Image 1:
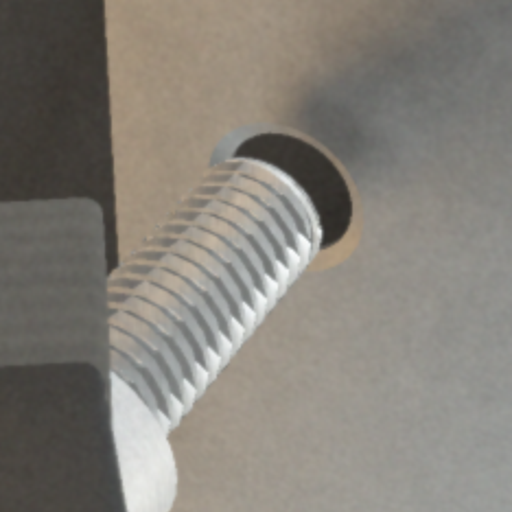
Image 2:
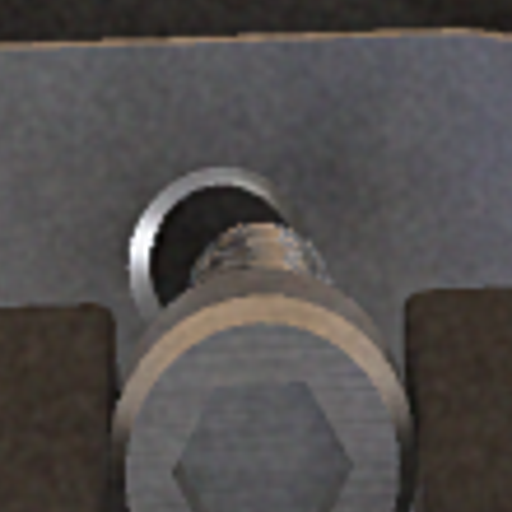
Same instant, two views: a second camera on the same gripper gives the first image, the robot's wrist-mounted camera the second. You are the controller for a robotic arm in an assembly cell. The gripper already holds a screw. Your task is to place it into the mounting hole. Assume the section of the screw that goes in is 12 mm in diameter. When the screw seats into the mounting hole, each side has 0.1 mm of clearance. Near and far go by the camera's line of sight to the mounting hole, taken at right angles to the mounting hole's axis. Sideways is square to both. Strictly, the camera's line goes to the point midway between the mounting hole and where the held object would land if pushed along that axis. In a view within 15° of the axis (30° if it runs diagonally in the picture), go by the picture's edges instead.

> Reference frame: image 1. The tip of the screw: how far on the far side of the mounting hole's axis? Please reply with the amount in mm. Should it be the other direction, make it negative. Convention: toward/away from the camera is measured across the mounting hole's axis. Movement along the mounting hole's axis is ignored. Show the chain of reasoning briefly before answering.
Image 1: leading end at (260, 215), mounting hole at (284, 198)
Image 2: leading end at (259, 299), mounting hole at (221, 264)
Let g be the gap along the axis, d the offset away from image 1's camera, and s the offset to the right in image 1
s ≈ -0.6 mm
In image 1 it looks 2.3 mm out along the axis: 0.69 g + 0.72 d = 2.3
In image 2 it looks 3.1 mm across the axis (right is positive): -0.89 d - 0.45 s = 3.1
Solving: g = 6.7 mm, d = -3.2 mm
So: -3.2
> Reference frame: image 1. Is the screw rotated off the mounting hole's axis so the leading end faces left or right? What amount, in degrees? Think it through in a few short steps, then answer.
Leading end at (260, 215)
20 mm back along its center line: (139, 353)
If it were straight, that would be at (139, 353)
The difference has a component of 0.0 px left
At about 12.94 px/mm, that's 0.0 / 12.94 = 0.0 mm
Its tail end leans asin(0.0 / 20) = 0° that way
So: 0 degrees
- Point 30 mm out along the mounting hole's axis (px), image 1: (106, 403)
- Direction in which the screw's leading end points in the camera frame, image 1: [0.54, -0.60, 0.59]
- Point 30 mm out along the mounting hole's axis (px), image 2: (215, 373)
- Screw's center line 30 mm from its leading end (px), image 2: (261, 422)
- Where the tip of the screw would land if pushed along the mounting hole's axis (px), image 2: (259, 278)
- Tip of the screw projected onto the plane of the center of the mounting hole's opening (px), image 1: (296, 173)
